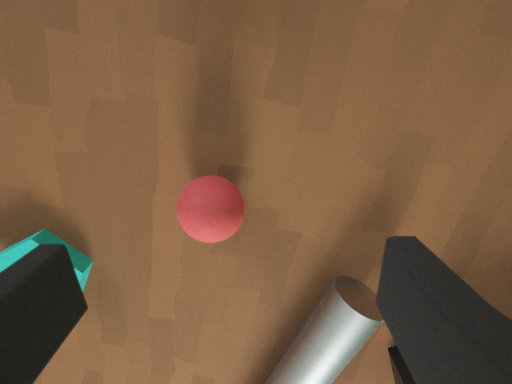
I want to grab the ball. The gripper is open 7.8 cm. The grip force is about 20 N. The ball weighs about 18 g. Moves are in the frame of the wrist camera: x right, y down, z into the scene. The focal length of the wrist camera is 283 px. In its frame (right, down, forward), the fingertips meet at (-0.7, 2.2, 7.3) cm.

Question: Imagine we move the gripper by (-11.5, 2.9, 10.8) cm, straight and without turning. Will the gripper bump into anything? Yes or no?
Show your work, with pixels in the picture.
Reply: Path of the gripper's tip: (226, 276) to (65, 270)
Height above the table: 10.7 cm to 2.0 cm
Nothing is in the way.
Answer: No

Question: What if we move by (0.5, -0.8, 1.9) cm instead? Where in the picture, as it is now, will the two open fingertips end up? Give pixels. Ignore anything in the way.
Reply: (128, 237) and (369, 231)
